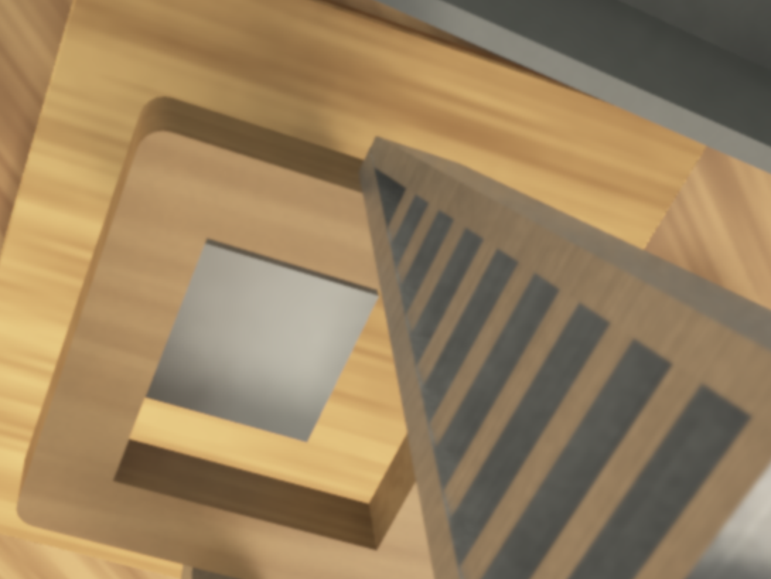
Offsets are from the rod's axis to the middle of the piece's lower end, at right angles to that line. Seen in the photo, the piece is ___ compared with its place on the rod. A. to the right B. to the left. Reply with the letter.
A
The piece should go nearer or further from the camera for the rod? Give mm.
Further, 1 mm.
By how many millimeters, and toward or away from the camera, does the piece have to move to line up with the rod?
1 mm away from the camera.
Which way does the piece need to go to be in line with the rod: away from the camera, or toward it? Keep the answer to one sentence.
It needs to go away from the camera.
